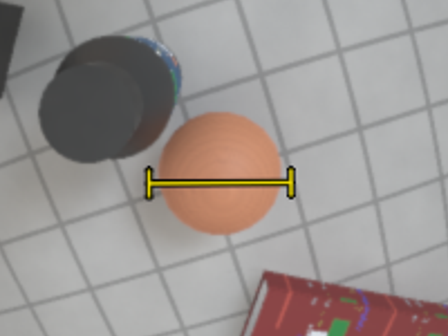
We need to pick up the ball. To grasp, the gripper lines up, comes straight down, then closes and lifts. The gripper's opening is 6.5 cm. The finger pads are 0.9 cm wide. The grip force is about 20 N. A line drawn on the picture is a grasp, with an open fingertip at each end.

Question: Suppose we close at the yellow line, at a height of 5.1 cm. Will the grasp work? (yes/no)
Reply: no
